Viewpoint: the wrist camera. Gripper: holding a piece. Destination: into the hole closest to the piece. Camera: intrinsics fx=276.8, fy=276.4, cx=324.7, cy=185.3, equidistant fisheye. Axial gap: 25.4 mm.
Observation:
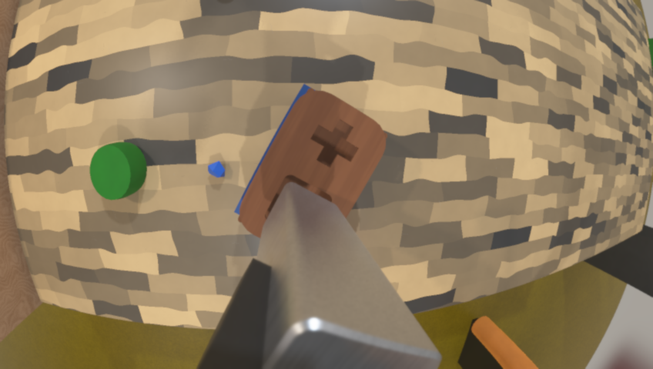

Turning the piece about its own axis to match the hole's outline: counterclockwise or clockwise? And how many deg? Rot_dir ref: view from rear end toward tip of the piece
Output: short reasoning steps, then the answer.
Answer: Across its tip, its midline runs from [275, 206] to [324, 230]
Matched to the hole, that would run from [275, 206] to [324, 230]
So it's rolled about 0°
Final answer: 0°
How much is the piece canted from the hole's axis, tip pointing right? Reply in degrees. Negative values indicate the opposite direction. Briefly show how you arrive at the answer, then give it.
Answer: Tip at [300, 218]
50 mm back along its center line: [306, 251]
If it were straight, that would be at [306, 251]
The difference has a component of 0.1 px right
At about 2.13 px/mm, that's 0.1 / 2.13 = 0.0 mm
Its rear end leans asin(0.0 / 50) = 0° that way
Final answer: 0
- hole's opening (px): [298, 208]
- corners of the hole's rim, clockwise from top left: [287, 172], [334, 197], [308, 241], [262, 218]
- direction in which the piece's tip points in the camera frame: [-0.14, -0.19, 0.97]
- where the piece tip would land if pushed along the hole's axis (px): [298, 208]
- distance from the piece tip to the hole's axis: 0.1 mm
